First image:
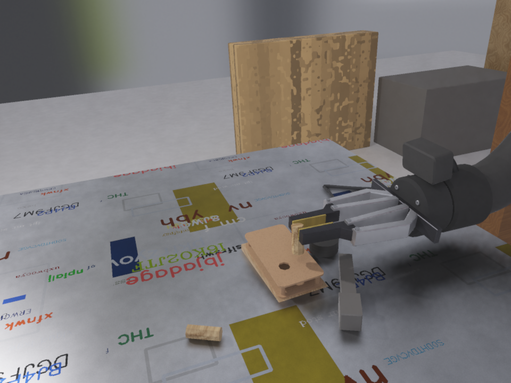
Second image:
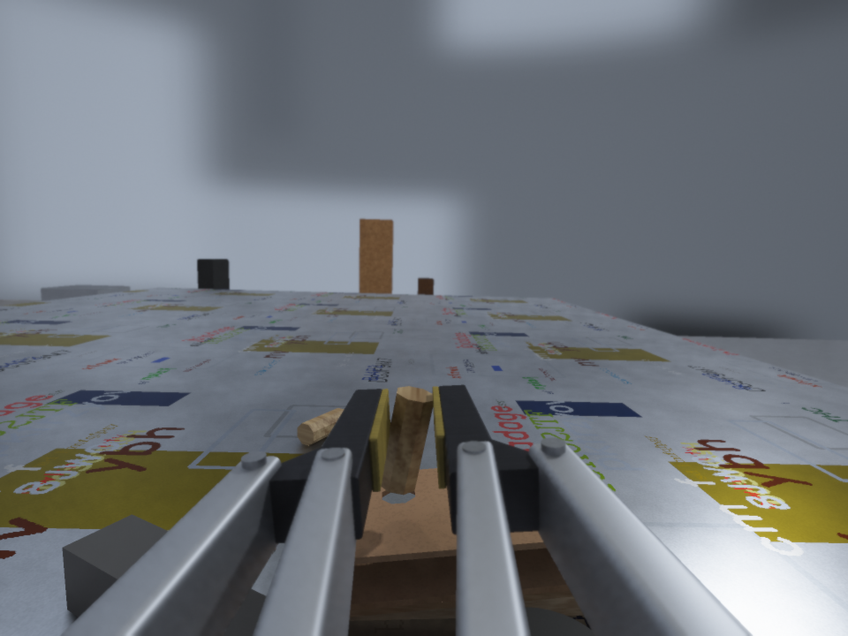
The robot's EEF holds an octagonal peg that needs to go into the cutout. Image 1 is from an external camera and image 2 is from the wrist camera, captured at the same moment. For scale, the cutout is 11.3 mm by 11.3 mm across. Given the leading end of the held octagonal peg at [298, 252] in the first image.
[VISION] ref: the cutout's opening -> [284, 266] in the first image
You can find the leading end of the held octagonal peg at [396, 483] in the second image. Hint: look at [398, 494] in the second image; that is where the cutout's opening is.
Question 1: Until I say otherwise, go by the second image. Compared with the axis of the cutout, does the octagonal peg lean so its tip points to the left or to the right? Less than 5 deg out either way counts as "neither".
Left
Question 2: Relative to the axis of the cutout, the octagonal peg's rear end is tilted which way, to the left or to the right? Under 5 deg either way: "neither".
Right
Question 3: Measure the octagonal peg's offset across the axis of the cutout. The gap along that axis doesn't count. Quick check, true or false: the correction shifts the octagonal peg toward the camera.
False
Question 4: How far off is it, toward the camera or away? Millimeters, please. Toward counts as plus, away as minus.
+14.8 mm
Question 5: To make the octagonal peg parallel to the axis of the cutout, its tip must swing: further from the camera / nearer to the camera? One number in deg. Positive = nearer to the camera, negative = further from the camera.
4
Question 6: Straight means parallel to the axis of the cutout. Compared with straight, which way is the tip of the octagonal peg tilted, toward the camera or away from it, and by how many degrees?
Away from the camera, 4°
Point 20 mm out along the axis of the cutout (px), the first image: [284, 250]
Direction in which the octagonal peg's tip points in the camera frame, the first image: [0.05, 0.96, 0.27]
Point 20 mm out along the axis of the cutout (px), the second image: [395, 438]
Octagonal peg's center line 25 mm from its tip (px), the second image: [413, 407]
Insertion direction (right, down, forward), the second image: [0.05, 0.99, 0.13]
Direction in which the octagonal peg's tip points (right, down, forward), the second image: [-0.20, 0.96, 0.19]
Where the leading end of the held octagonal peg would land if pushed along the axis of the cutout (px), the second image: [399, 519]
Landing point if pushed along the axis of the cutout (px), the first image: [297, 262]
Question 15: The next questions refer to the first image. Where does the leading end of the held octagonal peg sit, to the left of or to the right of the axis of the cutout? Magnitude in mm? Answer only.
Right, 13.0 mm
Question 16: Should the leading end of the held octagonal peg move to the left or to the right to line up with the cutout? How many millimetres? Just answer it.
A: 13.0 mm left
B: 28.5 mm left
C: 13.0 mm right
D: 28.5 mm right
A
